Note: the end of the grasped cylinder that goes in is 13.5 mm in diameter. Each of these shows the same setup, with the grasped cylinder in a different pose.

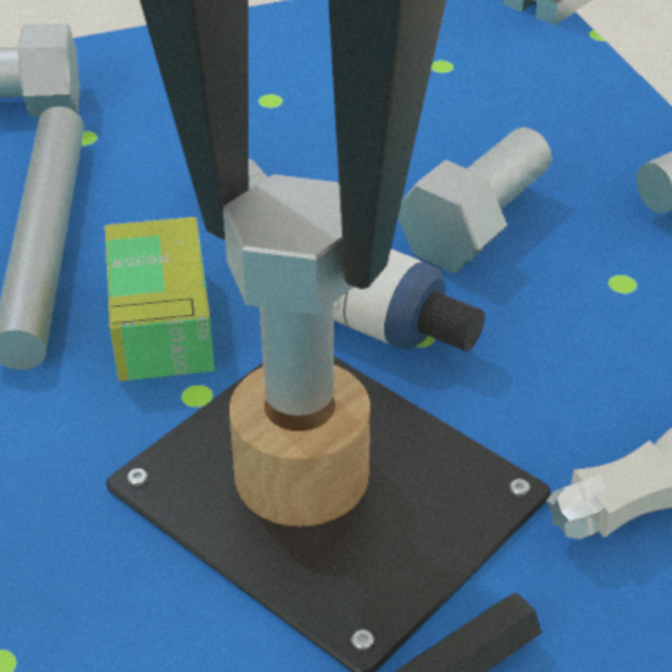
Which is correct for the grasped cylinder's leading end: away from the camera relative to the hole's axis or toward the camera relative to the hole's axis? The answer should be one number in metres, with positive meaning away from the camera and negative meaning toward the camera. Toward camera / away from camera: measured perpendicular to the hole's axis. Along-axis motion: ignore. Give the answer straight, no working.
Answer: 0.0000

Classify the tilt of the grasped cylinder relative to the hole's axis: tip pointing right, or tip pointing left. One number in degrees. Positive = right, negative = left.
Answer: 0
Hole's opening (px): (299, 405)
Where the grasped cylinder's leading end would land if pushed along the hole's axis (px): (299, 405)

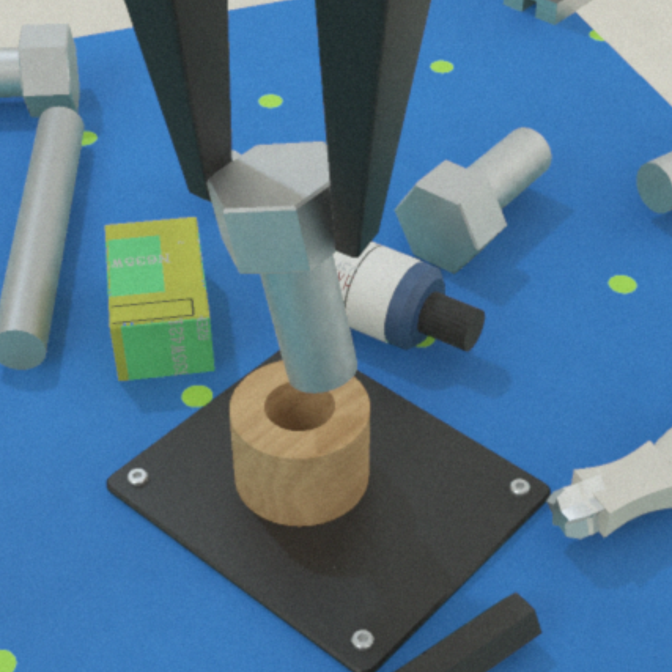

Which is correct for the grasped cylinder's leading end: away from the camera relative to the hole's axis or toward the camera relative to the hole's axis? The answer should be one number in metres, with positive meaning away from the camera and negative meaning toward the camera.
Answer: -0.0025

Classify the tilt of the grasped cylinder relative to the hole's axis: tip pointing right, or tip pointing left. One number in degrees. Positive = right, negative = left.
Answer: 10
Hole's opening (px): (299, 405)
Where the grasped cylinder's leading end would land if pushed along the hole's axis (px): (323, 414)

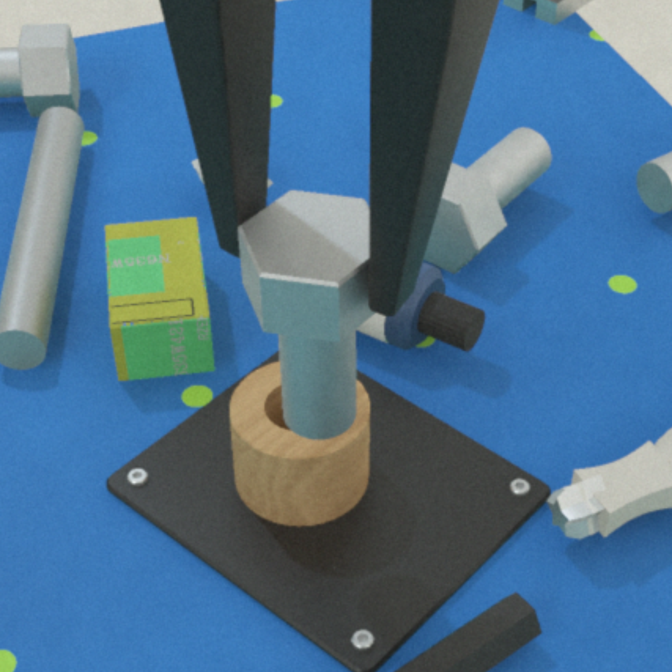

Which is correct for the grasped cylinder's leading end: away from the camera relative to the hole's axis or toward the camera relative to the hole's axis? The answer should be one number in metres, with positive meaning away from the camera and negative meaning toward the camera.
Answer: -0.0126

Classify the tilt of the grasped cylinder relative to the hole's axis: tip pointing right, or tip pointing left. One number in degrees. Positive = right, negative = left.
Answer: 1
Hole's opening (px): (299, 405)
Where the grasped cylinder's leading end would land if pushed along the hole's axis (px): (320, 452)

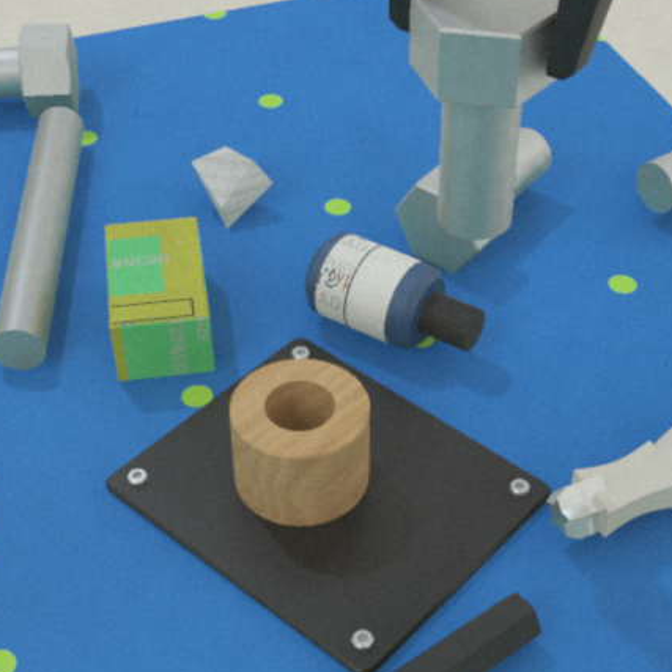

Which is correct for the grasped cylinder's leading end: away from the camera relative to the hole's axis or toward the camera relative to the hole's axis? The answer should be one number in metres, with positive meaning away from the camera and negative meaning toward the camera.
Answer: 0.0103

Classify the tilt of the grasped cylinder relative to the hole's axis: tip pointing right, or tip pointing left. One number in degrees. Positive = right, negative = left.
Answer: 1
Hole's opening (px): (299, 405)
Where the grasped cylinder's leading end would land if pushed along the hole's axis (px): (460, 374)

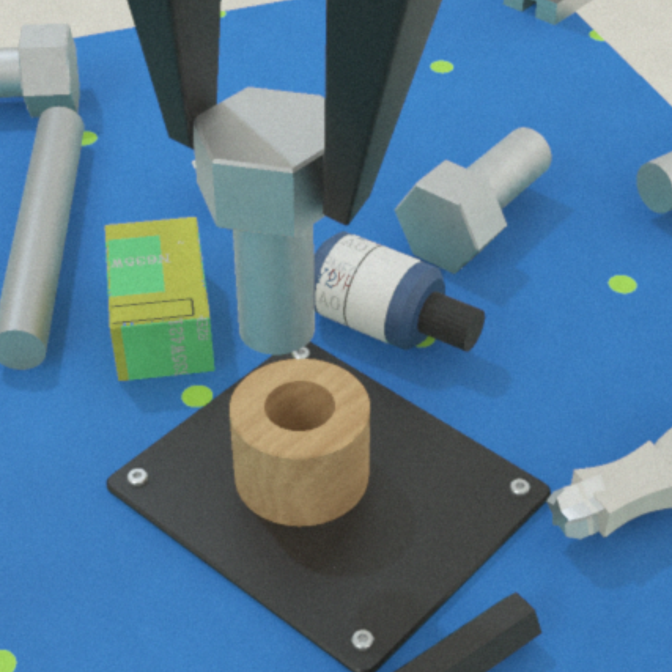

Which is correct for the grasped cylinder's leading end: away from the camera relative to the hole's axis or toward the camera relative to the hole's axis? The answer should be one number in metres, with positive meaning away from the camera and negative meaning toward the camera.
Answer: -0.0061

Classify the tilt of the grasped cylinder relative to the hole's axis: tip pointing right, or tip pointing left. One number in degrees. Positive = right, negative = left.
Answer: 0
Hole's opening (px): (299, 405)
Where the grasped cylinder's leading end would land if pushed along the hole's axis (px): (281, 428)

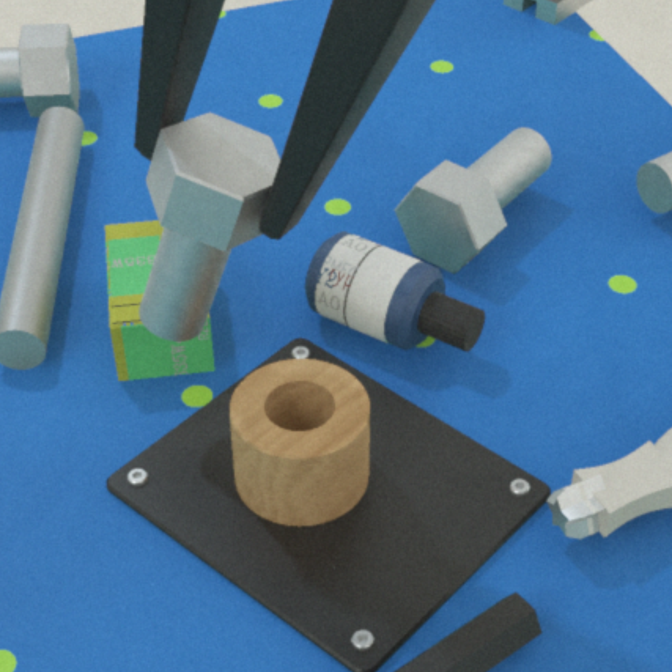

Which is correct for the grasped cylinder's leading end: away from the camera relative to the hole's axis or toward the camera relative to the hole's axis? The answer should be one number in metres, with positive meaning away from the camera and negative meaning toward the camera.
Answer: 0.0227

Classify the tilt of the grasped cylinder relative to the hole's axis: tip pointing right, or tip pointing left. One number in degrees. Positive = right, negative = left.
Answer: -18
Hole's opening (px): (299, 405)
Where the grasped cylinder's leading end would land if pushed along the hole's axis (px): (174, 337)

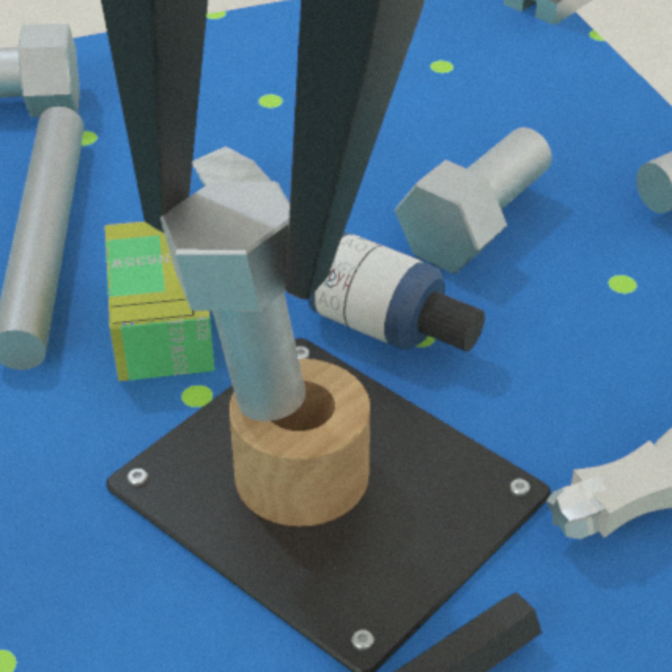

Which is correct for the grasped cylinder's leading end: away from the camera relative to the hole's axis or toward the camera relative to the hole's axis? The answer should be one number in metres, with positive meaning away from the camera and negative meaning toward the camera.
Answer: -0.0001

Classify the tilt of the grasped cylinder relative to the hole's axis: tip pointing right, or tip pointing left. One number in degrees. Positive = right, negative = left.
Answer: 8
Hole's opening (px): (299, 405)
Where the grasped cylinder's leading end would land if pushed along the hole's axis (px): (272, 407)

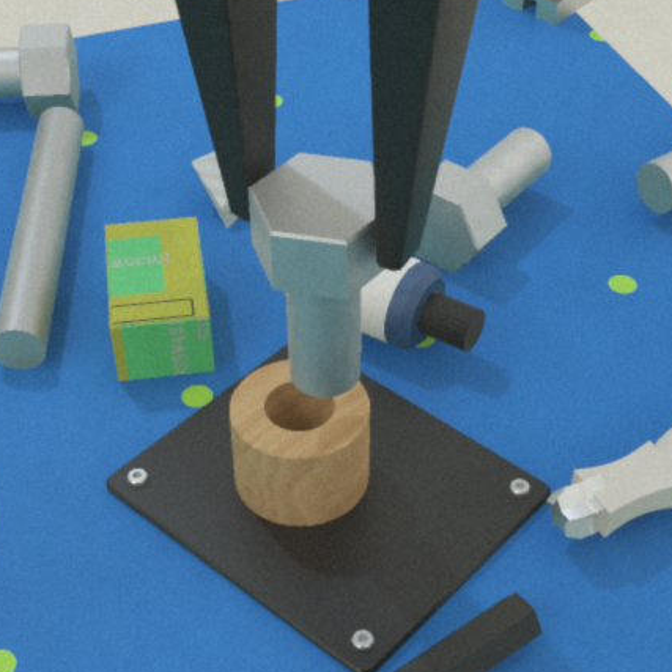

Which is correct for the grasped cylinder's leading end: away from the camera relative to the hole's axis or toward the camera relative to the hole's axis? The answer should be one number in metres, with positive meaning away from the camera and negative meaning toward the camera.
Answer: -0.0023

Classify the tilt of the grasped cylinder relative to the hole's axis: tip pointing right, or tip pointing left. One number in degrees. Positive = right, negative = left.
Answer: 0
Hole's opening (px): (299, 405)
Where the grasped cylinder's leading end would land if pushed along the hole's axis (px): (325, 413)
